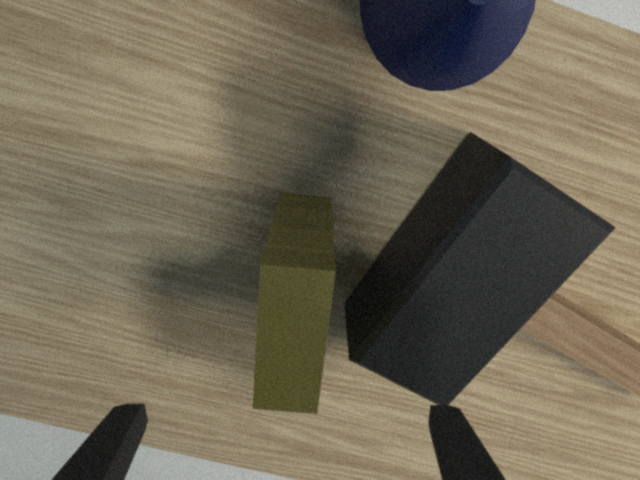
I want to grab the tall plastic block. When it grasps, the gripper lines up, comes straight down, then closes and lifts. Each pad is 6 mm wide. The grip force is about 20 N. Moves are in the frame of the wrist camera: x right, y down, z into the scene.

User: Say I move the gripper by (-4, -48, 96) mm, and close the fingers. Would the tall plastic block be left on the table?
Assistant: Yes
